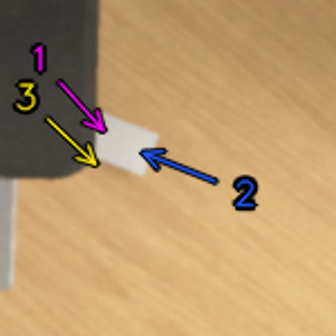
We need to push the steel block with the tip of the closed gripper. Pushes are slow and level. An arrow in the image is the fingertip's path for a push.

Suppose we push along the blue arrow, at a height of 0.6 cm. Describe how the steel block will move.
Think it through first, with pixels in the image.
The push goes from [215, 181] to [143, 153].
In the image, it goes mostly left.
The center of mass is at [114, 141].
The push's line passes through the center of mass.
Pushing left, through the center of mass, slides it with almost no turn.
Answer: It slides along with almost no turn.
